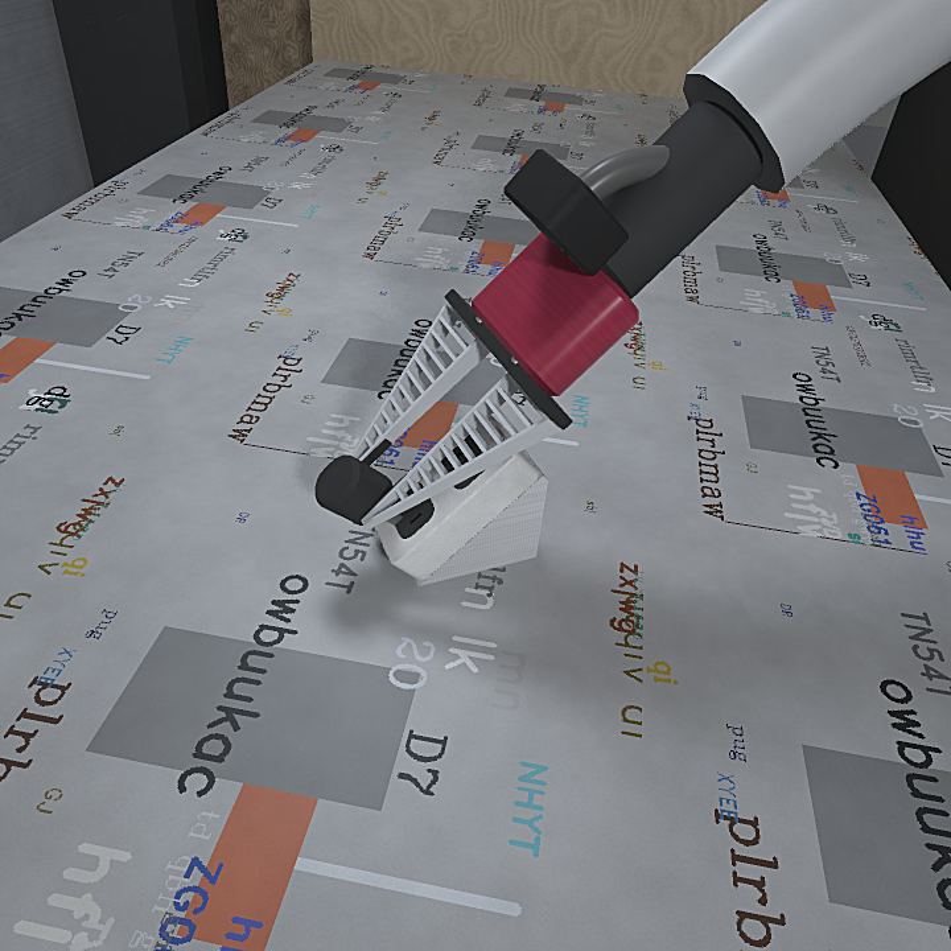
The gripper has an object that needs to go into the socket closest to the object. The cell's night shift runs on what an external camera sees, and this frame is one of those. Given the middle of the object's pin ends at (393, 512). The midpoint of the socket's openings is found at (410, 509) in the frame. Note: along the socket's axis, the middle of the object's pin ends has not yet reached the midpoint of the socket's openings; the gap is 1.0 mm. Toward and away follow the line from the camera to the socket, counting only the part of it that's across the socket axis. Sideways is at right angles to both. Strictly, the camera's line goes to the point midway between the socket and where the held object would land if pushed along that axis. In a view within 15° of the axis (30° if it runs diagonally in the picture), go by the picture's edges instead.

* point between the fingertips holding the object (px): (353, 502)
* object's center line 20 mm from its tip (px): (368, 498)
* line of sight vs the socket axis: 49°
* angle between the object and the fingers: 90°
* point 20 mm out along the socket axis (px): (385, 491)
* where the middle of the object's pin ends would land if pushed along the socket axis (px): (395, 512)
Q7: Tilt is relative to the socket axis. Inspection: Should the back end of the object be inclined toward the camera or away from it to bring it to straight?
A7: The back end should be inclined 6° away from the camera.
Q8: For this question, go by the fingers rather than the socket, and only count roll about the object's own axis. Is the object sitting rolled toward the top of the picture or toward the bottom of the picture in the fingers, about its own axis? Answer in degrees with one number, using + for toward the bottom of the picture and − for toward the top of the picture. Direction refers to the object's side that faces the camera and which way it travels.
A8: 0
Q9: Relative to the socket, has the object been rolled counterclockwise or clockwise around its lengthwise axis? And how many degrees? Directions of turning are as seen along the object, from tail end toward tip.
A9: 0°
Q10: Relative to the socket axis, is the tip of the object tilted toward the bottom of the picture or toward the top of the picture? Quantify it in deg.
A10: 4° up
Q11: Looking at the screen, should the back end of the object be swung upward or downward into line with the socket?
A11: upward
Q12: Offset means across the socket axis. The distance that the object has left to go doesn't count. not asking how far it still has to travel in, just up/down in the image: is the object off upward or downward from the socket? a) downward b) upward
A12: a
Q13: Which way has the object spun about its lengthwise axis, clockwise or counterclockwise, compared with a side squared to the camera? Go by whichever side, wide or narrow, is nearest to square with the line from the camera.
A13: clockwise
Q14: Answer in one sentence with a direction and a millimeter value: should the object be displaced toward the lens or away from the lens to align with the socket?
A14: It should be displaced 8.7 mm toward the lens.
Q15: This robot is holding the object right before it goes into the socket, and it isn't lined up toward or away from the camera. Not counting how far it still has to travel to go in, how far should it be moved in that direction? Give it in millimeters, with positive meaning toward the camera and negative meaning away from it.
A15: +8.7 mm
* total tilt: 7°
